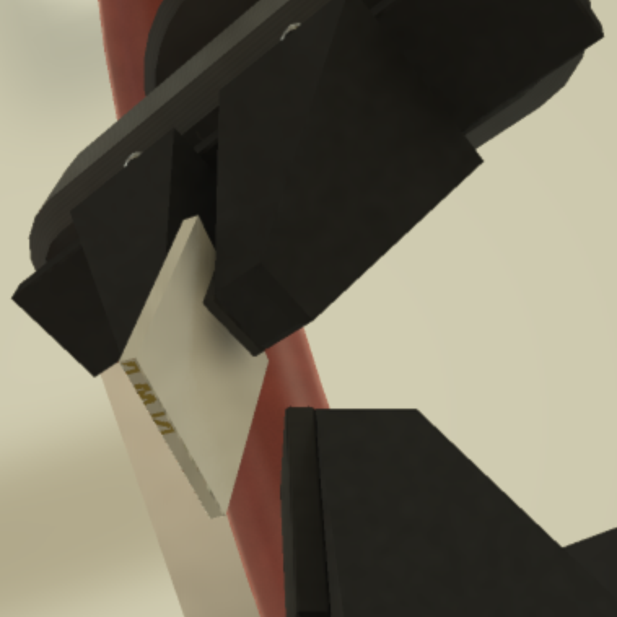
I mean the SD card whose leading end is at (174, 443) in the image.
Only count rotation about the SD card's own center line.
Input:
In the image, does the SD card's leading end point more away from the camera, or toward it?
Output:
toward
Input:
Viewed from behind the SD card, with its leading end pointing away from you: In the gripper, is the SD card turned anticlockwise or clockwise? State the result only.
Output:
anticlockwise
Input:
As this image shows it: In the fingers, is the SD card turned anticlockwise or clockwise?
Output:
clockwise
